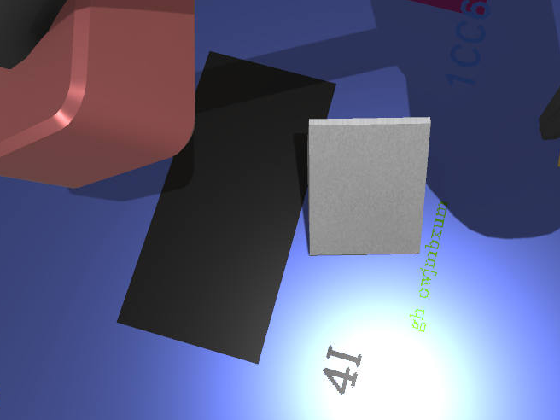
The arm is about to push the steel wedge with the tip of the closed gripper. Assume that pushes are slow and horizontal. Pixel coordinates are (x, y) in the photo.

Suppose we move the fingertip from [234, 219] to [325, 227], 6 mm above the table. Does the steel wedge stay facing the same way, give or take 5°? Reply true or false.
false
